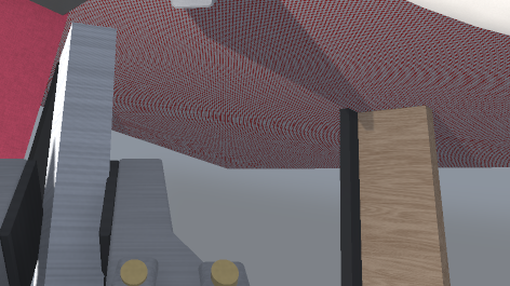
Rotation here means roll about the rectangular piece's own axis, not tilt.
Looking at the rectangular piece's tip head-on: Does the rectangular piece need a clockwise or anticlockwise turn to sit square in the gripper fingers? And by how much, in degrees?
18.2° clockwise
